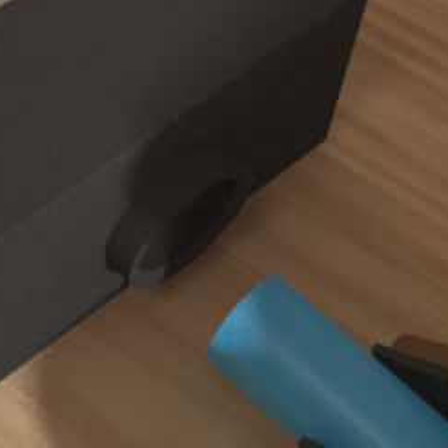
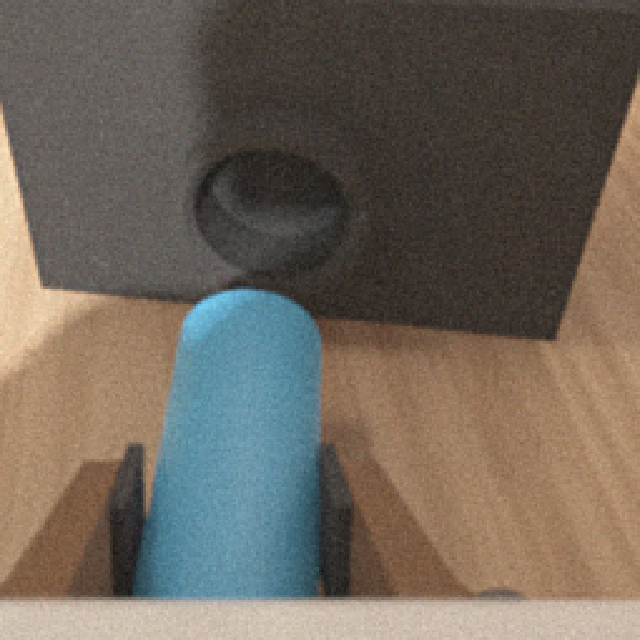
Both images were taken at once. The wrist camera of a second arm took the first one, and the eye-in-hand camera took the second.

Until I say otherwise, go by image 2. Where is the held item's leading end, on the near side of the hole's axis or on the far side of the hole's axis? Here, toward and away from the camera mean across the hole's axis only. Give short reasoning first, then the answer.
Image 2: tip at x=250, y=344, hole at x=269, y=222
Image 1: tip at x=243, y=317, hole at x=192, y=229
Let g be the gap along the axis, d the offset away from image 2's camera, and s the offset to the right in image 2
s ≈ 1.5 mm
In image 2 it looks 17.5 mm out along the axis: 0.6 g + 0.8 d - 0.01 s = 17.5
In image 1 it looks 18.2 mm out along the axis: 0.95 g + 0.26 d + 0.17 s = 18.2
Solving: g = 16.2 mm, d = 9.7 mm
Final answer: Far side
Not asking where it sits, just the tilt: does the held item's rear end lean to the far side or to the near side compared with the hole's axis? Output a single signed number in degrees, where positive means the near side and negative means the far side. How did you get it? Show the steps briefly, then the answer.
If it were straight, the held item would be seen about 45° from end-on
It's seen about 43° from end-on
Its rear end leans 45 - 43 = 2° to the near side, so its tip points to the far side
Final answer: 2
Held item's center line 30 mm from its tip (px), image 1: x=368, y=427
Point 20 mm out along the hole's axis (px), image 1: x=264, y=308
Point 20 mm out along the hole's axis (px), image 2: x=246, y=311
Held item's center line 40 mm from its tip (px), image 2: x=226, y=594
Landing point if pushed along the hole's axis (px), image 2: x=267, y=272
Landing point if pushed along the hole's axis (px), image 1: x=186, y=255
